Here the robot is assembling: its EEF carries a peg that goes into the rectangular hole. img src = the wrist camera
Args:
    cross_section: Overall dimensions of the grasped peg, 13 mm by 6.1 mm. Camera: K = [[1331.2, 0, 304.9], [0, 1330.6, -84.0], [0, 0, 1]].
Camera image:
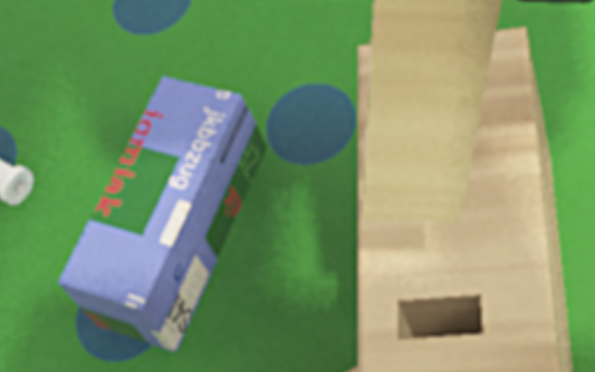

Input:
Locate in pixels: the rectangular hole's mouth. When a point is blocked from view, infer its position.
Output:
(439, 317)
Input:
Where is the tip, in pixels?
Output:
(410, 200)
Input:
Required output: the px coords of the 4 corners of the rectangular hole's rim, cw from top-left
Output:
(396, 300), (481, 294), (483, 334), (397, 340)
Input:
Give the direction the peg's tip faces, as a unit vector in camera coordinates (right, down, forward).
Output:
[0.00, 0.64, 0.77]
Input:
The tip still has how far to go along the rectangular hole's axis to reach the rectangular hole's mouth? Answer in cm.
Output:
3.83 cm
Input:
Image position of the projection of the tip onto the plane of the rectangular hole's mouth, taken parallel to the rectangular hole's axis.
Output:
(452, 312)
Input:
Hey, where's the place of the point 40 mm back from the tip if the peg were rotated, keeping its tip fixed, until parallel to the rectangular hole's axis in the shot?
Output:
(350, 37)
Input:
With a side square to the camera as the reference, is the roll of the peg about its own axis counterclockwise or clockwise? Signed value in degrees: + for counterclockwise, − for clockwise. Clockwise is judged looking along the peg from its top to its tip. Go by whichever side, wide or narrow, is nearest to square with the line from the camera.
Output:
7
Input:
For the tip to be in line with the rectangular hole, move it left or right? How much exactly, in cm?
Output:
left, 0.21 cm
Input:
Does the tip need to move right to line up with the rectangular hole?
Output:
no
